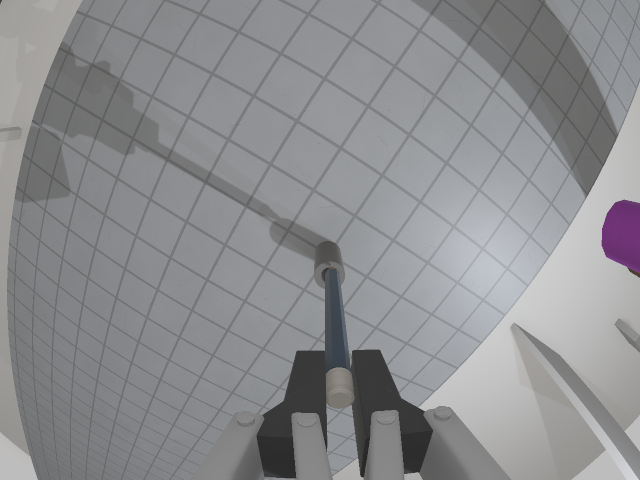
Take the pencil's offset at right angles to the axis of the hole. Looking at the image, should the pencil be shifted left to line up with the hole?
Yes

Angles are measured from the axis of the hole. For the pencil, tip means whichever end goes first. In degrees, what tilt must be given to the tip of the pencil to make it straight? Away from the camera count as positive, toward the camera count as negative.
-4°

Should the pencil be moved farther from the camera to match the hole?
Yes
